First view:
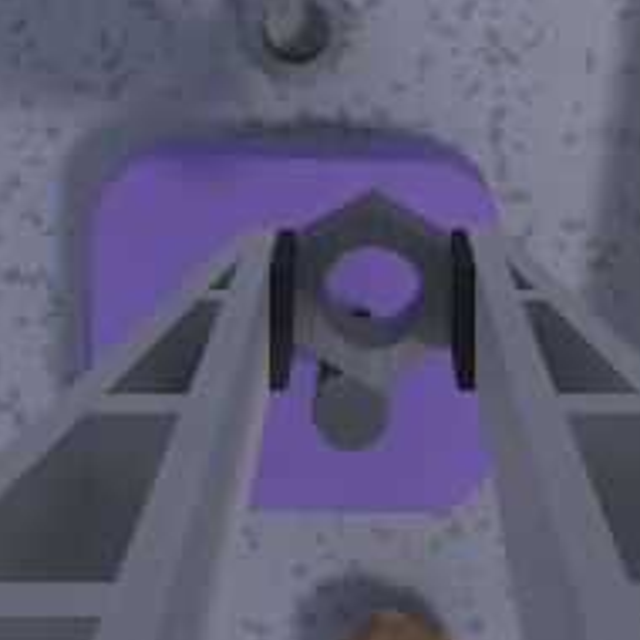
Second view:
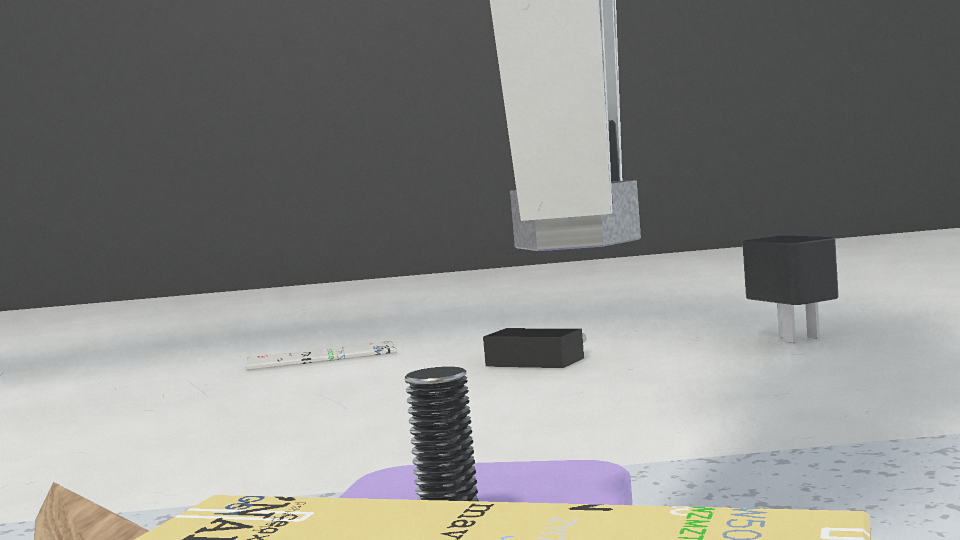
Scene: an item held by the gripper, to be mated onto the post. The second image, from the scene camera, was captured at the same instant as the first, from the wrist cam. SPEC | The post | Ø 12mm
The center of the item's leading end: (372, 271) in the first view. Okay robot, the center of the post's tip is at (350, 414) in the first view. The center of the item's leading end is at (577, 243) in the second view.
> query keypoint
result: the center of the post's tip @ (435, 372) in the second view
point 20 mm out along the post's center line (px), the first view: (347, 479)
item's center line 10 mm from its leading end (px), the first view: (372, 297)
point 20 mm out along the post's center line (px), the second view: (425, 265)
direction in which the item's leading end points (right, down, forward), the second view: [0.09, 0.99, 0.10]
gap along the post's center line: 22.2 mm
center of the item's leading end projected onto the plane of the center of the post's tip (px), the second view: (587, 368)
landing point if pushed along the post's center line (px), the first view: (372, 224)
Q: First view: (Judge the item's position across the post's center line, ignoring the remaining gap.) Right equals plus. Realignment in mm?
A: -2.6 mm
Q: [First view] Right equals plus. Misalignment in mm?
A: 2.6 mm
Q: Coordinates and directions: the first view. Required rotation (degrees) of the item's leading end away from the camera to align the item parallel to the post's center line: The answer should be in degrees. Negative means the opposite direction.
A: 0.0
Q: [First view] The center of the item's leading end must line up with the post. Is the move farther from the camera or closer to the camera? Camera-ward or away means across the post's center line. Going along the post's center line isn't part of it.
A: farther
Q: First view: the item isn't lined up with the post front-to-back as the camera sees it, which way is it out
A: forward, toward the camera
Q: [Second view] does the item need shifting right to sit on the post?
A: no
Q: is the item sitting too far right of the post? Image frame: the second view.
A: yes
